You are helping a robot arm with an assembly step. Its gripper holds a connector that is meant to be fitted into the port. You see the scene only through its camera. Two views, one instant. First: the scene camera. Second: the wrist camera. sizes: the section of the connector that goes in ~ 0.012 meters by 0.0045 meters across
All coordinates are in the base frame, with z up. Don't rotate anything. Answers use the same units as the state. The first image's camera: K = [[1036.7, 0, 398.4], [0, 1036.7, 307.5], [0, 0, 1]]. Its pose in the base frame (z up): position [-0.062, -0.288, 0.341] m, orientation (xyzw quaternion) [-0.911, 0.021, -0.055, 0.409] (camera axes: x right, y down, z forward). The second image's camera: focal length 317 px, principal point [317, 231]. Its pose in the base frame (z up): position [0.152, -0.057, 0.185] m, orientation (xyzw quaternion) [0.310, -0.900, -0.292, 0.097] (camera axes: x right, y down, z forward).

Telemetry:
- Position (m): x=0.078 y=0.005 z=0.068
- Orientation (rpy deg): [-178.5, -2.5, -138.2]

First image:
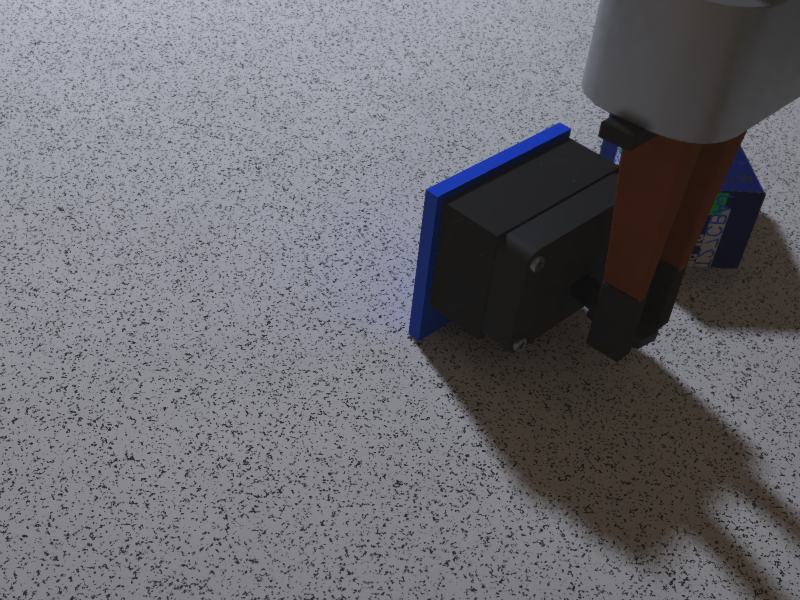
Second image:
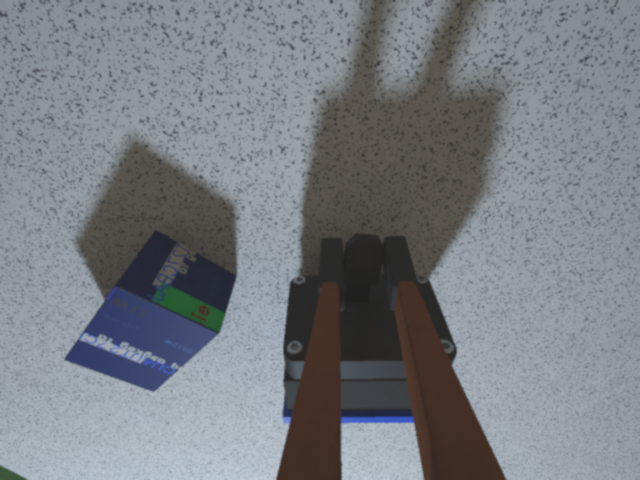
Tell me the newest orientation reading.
[-178.5, -2.5, -138.2]
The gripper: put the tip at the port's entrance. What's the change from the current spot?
x=0.000 y=0.001 z=0.001
